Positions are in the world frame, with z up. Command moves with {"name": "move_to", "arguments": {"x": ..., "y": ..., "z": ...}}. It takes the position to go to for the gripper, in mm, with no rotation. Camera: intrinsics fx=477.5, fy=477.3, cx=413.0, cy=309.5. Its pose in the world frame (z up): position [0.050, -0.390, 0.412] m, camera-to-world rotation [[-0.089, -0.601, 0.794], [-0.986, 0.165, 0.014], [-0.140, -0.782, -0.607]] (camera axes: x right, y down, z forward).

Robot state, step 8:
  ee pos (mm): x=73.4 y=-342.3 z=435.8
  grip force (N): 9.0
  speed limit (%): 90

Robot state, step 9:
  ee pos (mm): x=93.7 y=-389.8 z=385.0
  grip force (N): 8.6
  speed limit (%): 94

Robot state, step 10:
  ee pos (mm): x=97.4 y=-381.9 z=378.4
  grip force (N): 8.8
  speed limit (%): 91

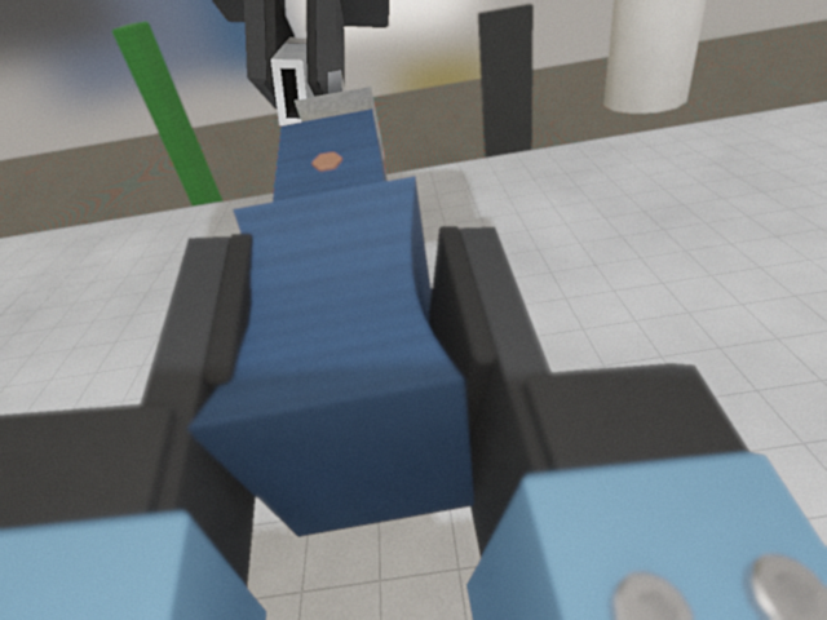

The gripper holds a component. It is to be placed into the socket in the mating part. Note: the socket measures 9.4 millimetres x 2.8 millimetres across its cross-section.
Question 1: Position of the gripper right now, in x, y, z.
x=97.4 y=-381.9 z=378.4

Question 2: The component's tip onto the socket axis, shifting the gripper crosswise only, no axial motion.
{"name": "move_to", "arguments": {"x": 97.9, "y": -371.8, "z": 379.2}}

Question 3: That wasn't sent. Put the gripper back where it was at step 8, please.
{"name": "move_to", "arguments": {"x": 73.4, "y": -342.3, "z": 435.8}}

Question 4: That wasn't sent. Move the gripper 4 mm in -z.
{"name": "move_to", "arguments": {"x": 97.4, "y": -381.9, "z": 374.4}}
